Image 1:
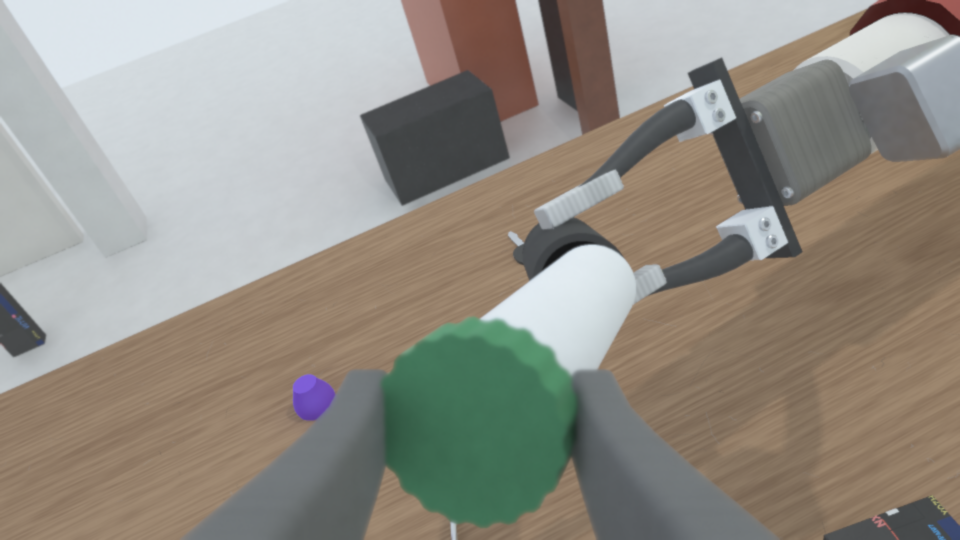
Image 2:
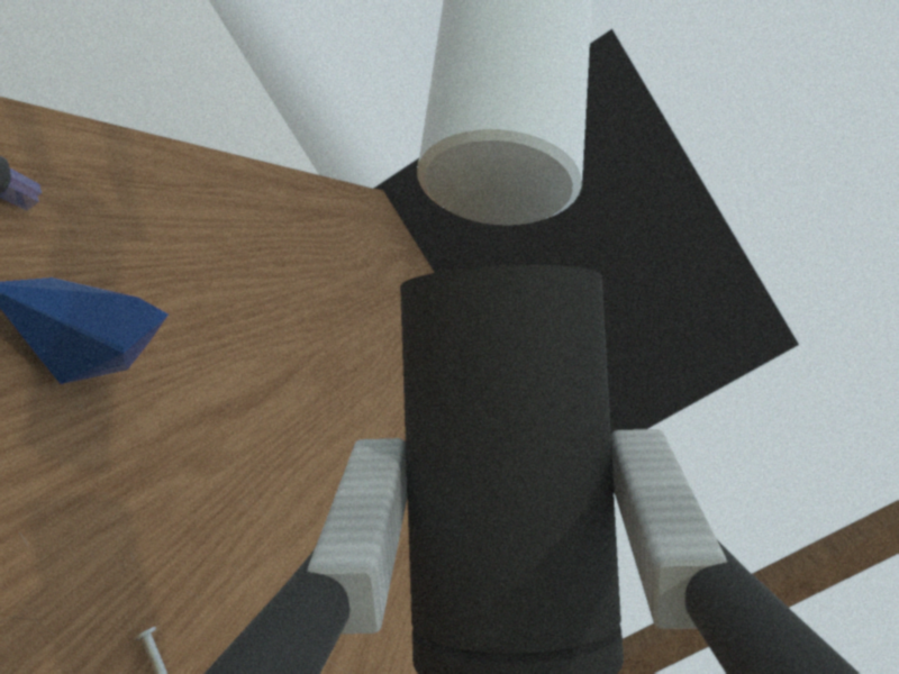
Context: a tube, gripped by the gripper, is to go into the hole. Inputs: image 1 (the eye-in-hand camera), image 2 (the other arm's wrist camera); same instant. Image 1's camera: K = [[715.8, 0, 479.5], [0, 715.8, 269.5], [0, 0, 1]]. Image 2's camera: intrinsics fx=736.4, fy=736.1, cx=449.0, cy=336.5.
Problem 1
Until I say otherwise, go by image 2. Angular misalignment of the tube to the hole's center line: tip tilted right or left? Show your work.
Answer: Tip at (498, 186)
30 mm back along its center line: (512, 45)
If it were straight, that would be at (490, 13)
The difference has a component of 21.8 px right
At about 5.74 px/mm, that's 21.8 / 5.74 = 3.8 mm
Its rear end leans asin(3.8 / 30) = 7° that way, so its tip points left
Answer: left
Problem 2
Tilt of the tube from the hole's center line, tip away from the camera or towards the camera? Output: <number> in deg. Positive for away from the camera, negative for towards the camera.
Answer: -18
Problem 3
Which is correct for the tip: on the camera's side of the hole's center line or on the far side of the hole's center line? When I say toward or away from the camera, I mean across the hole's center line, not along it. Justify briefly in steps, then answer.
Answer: Image 2: tip at (498, 186), hole at (500, 283)
Image 1: tip at (593, 286), hole at (580, 281)
Let g be the gap along the axis, d the offset away from image 2's camera, and s the offset to the right in image 2
s ≈ 0.4 mm
In image 2 it looks 16.0 mm out along the axis: 0.99 g - 0.15 d = 16.0
In image 1 it looks 2.2 mm across the axis (right is positive): -0.98 d + 0.18 s = 2.2
Solving: g = 15.8 mm, d = -2.2 mm
Answer: camera's side
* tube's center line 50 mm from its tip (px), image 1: (558, 326)
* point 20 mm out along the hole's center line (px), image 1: (589, 293)
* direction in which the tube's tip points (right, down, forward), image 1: [0.32, -0.18, 0.93]
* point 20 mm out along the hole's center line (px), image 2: (494, 166)
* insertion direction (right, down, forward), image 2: [0.04, 1.00, -0.08]
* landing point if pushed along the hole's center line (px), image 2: (502, 281)
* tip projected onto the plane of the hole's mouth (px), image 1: (586, 277)
